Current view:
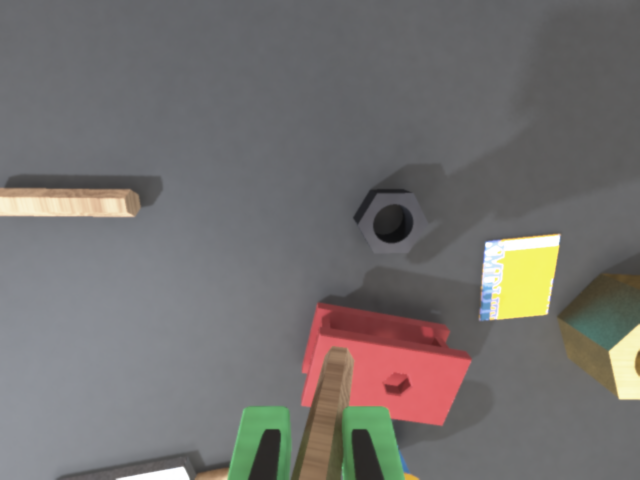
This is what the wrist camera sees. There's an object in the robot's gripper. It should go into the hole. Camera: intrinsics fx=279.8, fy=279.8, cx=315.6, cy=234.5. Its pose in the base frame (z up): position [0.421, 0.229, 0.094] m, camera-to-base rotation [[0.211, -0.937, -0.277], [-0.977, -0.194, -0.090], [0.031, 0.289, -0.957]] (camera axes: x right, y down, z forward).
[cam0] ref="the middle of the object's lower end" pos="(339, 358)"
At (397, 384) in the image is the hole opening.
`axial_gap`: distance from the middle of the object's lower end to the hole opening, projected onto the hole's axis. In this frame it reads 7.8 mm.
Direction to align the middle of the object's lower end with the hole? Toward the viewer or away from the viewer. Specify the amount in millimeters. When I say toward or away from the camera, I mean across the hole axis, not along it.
Away, 23 mm
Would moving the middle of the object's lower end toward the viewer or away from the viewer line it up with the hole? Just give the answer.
Away
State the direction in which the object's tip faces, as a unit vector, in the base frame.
[0.00, -0.24, -0.97]
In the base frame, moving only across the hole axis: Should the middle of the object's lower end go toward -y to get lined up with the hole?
Yes
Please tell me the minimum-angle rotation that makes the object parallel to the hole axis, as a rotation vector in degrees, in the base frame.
[14, 0, 0]
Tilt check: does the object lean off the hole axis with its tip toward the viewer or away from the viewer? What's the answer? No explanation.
Away
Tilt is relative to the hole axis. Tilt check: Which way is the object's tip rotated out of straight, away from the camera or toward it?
The tip is rotated 7° away from the camera.
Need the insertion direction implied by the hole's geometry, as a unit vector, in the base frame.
[0.00, 0.00, -1.00]
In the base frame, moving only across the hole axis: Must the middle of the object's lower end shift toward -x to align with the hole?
Yes
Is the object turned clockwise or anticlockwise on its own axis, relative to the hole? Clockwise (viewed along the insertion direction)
Anticlockwise
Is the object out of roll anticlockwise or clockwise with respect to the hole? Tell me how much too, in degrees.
Anticlockwise, 12 degrees
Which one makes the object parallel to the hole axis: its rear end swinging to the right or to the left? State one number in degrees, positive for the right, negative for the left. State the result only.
12
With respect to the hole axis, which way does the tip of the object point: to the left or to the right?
Right
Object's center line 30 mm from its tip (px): (318, 462)
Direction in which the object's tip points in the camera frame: [0.21, -0.23, 0.95]
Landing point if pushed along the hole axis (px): (336, 340)
